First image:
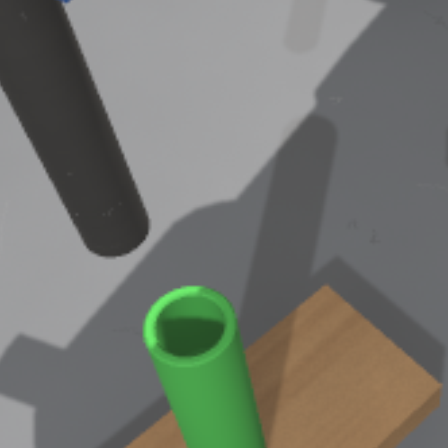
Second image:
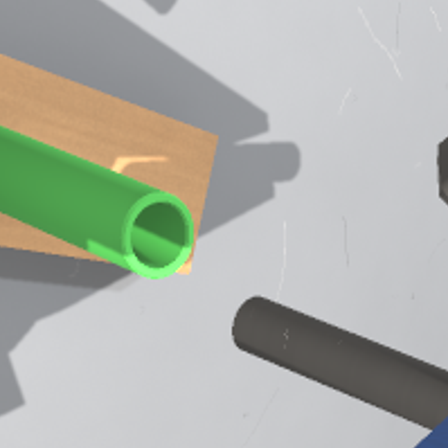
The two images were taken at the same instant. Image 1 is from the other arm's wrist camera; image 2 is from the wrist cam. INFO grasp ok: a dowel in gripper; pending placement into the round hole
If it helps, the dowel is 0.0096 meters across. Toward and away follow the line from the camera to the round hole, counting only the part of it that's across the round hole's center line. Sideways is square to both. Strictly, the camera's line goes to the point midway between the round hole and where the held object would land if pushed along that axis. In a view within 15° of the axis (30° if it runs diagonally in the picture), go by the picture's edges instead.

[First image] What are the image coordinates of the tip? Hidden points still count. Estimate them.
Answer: (116, 228)
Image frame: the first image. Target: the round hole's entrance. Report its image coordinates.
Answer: (189, 324)
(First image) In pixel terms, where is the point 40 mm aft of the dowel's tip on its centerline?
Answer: (17, 15)
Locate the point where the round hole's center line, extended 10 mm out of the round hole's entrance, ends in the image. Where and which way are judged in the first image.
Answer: (178, 289)
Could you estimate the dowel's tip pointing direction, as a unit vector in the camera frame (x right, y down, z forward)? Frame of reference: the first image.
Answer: [0.05, 0.55, 0.83]
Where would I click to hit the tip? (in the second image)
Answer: (252, 324)
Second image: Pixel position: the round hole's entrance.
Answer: (161, 237)
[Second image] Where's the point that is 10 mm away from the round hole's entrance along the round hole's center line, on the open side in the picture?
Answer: (205, 256)
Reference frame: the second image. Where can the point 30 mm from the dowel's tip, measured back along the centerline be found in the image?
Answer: (405, 386)
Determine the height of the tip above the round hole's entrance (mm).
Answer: 20.1 mm
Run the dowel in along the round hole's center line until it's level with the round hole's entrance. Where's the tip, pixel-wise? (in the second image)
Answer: (165, 284)
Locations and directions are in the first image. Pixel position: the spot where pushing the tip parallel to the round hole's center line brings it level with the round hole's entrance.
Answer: (144, 303)
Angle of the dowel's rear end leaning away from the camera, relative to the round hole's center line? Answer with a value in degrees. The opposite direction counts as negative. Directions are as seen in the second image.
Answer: +2.8
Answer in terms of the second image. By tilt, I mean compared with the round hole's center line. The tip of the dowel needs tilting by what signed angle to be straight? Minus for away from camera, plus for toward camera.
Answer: -2.8°
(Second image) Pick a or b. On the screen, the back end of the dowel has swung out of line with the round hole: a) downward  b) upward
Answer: b
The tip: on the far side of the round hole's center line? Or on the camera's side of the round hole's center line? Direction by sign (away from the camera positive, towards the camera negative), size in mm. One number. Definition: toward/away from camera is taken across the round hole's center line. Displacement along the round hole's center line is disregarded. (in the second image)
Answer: +4.4
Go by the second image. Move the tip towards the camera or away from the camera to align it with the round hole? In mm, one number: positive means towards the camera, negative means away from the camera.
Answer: +4.4
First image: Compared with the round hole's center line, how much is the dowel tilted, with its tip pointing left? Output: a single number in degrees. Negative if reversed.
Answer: -2.4
